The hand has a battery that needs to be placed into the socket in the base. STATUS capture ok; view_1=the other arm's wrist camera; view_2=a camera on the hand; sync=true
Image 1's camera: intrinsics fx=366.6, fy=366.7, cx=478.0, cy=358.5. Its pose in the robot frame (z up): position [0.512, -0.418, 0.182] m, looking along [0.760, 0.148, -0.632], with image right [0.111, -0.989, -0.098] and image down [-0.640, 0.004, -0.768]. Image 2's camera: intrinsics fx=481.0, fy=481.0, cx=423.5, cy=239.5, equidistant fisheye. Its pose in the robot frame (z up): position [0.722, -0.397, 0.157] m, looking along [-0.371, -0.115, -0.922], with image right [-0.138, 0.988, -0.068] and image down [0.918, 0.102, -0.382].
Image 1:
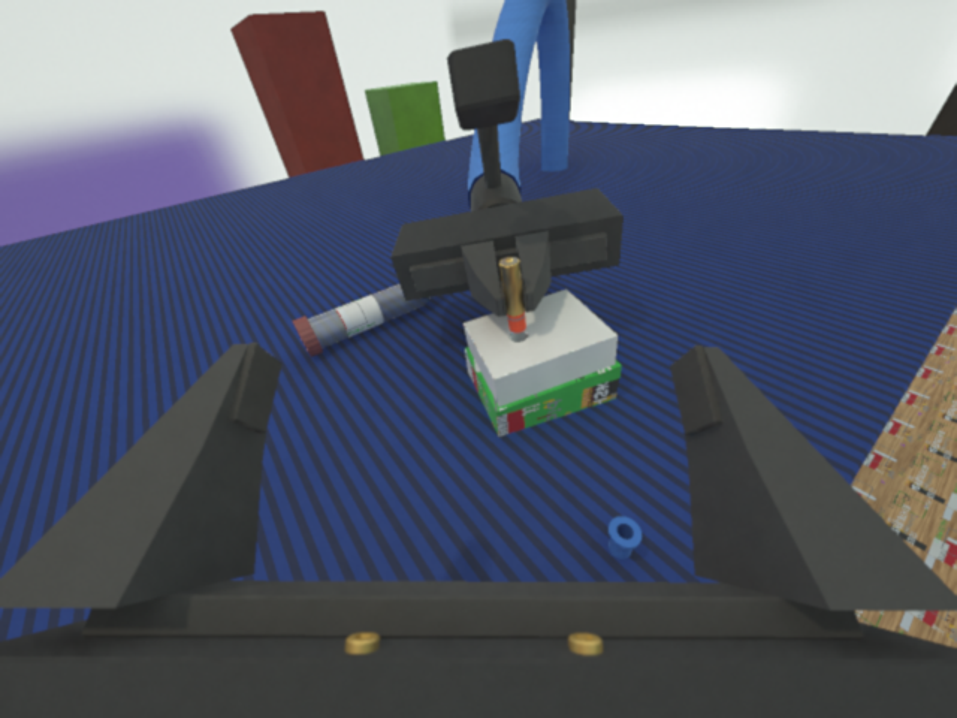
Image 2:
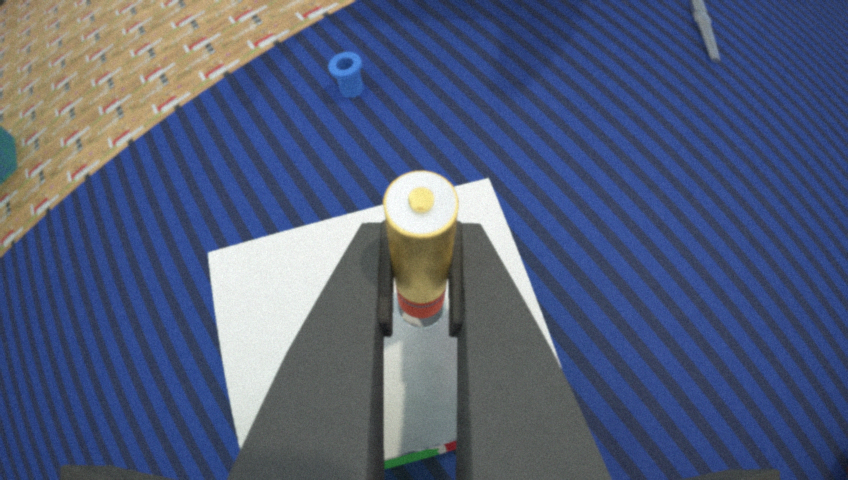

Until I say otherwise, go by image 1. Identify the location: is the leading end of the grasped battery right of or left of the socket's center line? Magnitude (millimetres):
0 mm

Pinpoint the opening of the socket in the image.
(518, 336)

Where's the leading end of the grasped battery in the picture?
(517, 328)

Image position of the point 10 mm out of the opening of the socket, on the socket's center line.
(517, 323)

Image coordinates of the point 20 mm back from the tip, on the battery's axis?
(514, 300)

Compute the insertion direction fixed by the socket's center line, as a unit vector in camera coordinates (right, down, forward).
[0.17, 0.75, 0.64]

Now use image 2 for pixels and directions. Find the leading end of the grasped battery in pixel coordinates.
(421, 296)

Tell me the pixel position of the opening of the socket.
(421, 304)

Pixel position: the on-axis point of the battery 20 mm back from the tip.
(421, 264)

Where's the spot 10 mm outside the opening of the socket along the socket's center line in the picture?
(421, 291)

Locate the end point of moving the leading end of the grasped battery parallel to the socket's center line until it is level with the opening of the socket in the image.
(421, 304)

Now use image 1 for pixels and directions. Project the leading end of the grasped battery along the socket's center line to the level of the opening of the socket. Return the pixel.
(518, 336)
